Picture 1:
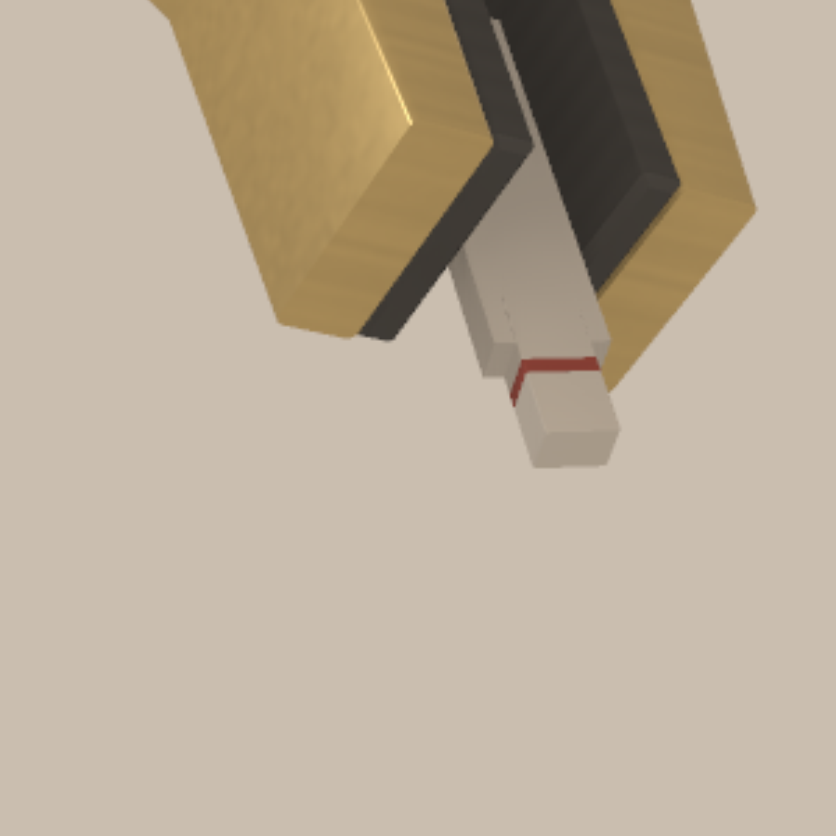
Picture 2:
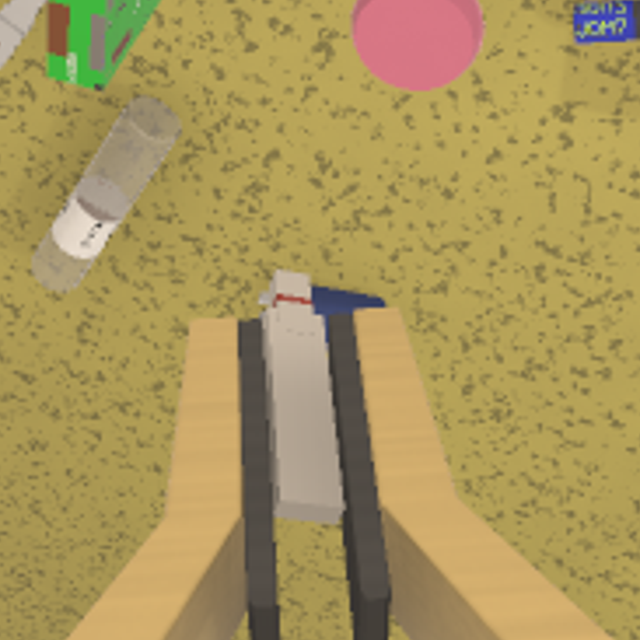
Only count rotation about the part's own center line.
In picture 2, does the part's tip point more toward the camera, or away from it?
away

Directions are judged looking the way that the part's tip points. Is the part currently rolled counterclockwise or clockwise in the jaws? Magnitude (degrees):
18° clockwise
